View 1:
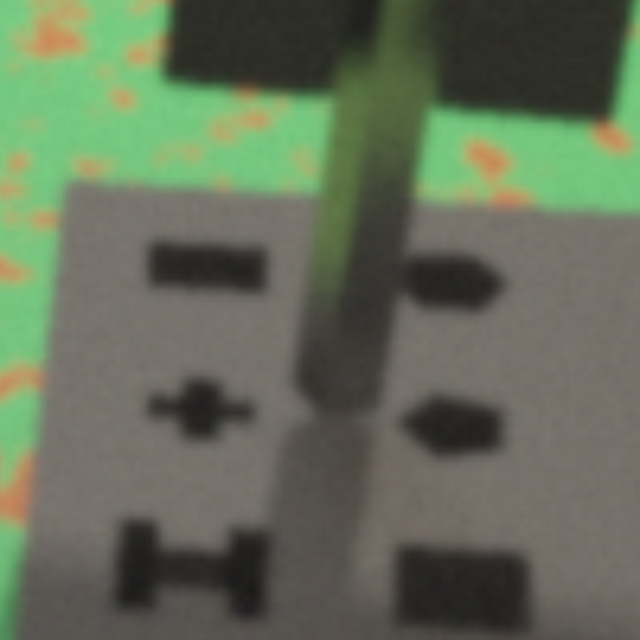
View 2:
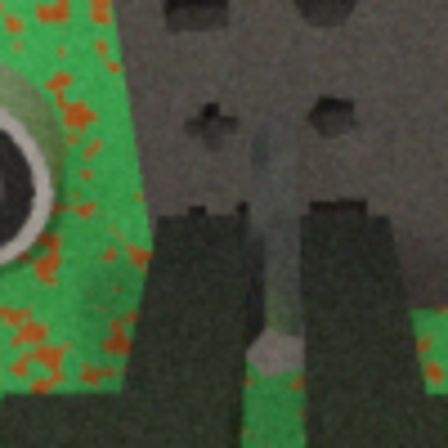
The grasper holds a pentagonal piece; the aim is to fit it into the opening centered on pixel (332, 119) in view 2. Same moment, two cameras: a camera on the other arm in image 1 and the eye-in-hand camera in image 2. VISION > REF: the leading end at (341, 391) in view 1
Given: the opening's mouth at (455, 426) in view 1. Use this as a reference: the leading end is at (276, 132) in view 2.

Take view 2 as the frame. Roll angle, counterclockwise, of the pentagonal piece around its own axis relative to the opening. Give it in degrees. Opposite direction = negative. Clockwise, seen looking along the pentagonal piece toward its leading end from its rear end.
-5
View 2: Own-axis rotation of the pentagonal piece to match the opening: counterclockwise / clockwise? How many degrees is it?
5° counterclockwise
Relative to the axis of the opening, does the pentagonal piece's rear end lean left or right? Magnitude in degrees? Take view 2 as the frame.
0°
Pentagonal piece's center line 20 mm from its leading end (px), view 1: (376, 165)
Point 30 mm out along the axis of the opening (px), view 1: (519, 81)
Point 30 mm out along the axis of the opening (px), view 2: (341, 227)
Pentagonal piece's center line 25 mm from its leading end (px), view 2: (276, 223)
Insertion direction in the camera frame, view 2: [0.01, -0.51, 0.86]
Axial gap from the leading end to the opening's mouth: 2.7 mm
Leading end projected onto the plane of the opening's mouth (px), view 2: (276, 124)
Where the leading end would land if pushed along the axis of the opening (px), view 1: (336, 420)
